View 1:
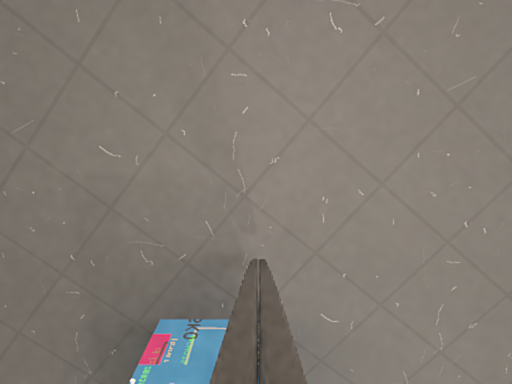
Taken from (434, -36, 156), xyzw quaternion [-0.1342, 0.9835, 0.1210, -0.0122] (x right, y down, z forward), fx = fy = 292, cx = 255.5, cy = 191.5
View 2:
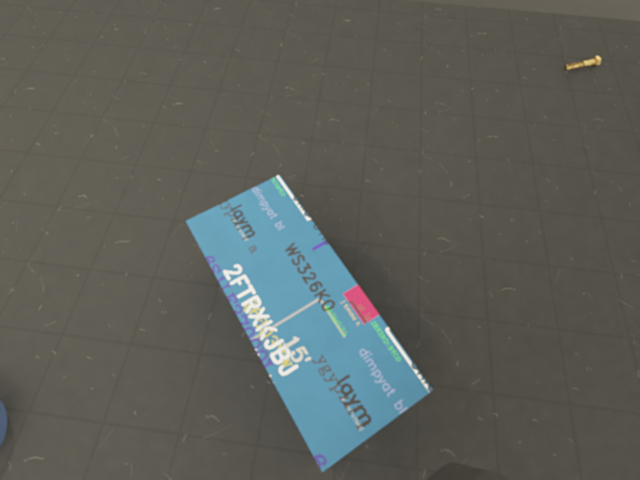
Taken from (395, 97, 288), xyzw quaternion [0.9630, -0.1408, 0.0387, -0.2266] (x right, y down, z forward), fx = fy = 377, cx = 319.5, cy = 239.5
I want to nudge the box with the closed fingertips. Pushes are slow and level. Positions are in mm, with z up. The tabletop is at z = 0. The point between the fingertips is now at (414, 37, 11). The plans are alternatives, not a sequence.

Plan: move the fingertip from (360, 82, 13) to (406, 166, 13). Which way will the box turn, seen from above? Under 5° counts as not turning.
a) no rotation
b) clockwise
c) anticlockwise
c

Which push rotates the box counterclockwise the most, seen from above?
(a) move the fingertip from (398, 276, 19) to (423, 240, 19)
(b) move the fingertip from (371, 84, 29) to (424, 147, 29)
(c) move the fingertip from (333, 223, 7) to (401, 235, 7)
(b)

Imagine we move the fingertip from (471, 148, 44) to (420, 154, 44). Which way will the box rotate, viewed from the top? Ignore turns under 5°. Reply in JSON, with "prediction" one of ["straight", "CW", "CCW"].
{"prediction": "CW"}

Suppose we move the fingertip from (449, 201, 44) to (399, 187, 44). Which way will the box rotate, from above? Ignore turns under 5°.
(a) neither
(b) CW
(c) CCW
c

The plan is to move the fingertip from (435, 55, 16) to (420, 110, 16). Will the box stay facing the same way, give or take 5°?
Yes.

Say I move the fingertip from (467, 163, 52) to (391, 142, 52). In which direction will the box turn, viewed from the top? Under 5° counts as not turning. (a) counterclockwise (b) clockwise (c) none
b

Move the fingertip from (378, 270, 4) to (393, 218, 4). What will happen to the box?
It slides along with almost no turn.

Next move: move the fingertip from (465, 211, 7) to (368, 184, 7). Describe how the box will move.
It slides, and turns counterclockwise by about 45° (seen from above).

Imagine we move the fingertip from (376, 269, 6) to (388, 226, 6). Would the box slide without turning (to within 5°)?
Yes.

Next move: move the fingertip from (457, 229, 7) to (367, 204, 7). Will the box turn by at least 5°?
Yes.
